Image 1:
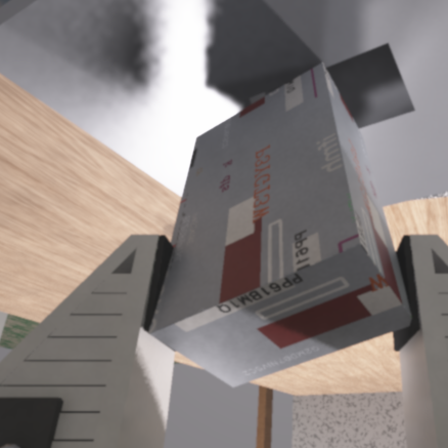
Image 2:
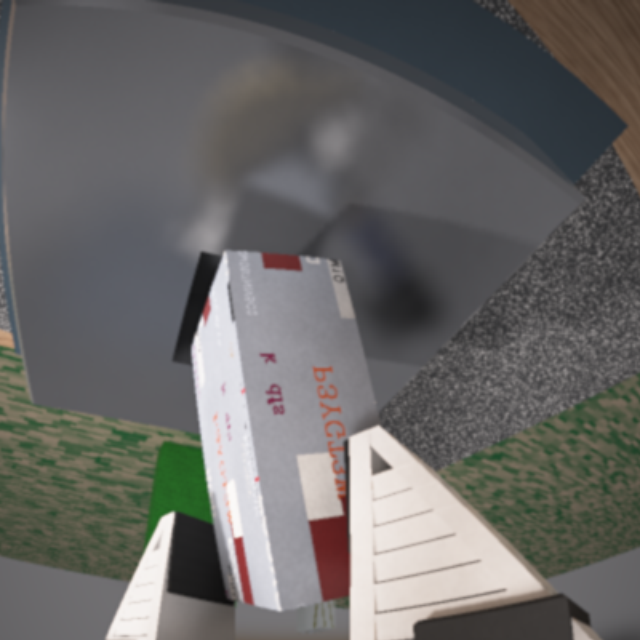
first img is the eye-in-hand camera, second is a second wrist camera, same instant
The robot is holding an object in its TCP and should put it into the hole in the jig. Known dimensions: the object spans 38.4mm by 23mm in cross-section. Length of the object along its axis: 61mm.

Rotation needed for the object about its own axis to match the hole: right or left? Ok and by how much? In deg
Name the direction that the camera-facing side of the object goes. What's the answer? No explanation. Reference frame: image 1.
right, 2°

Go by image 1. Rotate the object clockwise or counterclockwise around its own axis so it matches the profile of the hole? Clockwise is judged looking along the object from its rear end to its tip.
clockwise

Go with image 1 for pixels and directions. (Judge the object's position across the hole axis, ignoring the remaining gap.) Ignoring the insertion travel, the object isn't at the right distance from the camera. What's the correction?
Bring it closer to the camera.

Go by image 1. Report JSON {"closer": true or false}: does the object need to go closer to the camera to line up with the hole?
{"closer": true}

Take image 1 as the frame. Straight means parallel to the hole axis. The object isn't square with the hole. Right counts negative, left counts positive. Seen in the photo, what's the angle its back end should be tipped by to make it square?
3°

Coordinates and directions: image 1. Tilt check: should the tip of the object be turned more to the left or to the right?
right

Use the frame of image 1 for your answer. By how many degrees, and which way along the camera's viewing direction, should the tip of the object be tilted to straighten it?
20° toward the camera

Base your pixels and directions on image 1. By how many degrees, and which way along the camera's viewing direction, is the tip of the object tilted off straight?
20° away from the camera

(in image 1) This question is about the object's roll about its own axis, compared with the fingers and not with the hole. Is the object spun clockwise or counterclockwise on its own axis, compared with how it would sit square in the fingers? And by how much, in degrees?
counterclockwise, 29°

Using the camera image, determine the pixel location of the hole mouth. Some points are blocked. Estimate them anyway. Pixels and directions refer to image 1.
[330, 105]

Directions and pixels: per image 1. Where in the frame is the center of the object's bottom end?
[280, 135]

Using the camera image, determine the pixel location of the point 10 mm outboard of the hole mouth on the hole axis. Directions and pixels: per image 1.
[331, 135]

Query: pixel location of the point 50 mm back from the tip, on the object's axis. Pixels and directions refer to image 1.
[283, 277]

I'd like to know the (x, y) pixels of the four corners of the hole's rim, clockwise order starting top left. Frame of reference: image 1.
[243, 100], [388, 42], [415, 110], [288, 151]

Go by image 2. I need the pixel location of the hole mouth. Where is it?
[230, 323]

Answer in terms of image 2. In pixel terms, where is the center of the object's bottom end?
[256, 307]

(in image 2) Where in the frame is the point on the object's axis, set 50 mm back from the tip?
[294, 534]

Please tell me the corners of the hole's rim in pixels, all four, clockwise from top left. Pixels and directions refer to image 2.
[201, 250], [305, 279], [253, 379], [171, 361]

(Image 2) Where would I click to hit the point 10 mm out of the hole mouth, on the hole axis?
[226, 351]

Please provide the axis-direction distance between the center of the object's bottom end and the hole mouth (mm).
7.3 mm

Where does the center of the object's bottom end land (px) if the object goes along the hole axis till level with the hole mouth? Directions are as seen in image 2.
[258, 286]

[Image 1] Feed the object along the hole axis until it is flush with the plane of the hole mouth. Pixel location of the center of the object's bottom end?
[280, 115]

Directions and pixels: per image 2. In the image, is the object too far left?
No
